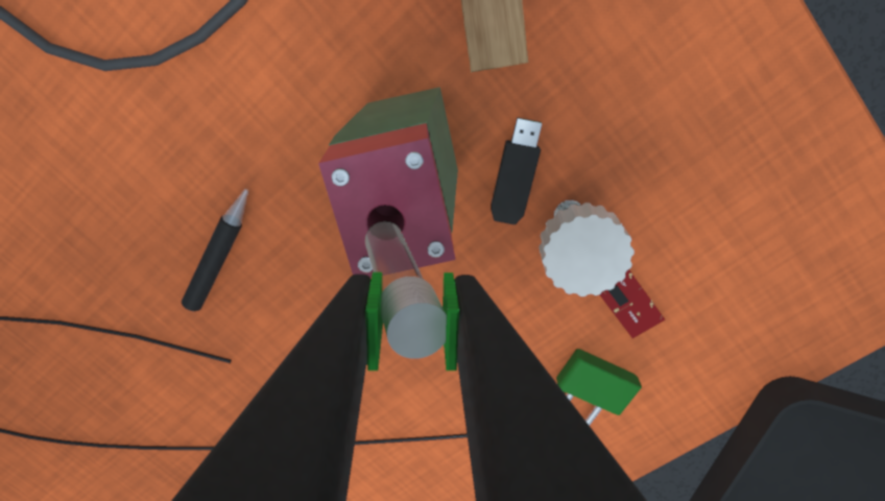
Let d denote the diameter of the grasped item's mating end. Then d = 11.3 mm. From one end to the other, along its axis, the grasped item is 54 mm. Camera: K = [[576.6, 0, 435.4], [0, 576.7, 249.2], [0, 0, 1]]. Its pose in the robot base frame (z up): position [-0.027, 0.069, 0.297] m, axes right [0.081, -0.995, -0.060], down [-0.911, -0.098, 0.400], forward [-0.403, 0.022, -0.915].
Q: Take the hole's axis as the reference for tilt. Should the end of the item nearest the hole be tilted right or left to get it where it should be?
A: right

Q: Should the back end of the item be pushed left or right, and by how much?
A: Left, 11°
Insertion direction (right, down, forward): [-0.03, -0.38, 0.92]

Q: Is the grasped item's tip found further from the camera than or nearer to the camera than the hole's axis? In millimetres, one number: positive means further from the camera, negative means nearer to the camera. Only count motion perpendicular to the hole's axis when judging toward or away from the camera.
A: 0.1

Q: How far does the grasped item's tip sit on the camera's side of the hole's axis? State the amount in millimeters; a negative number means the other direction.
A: -0.1

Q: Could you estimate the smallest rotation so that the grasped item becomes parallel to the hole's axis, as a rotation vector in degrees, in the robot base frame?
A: [-11, 0, 0]
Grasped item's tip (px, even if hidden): (383, 238)

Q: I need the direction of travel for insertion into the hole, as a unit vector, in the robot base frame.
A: [-0.03, 0.09, -1.00]
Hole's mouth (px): (385, 223)

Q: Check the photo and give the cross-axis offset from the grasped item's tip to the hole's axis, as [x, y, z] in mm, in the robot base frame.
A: [0.1, 0.0, 0.0]

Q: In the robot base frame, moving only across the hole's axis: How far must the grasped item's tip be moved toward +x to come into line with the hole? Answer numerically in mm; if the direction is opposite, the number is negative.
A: 0.1
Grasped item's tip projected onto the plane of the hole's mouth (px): (385, 223)
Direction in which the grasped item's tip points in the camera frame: [-0.22, -0.38, 0.90]
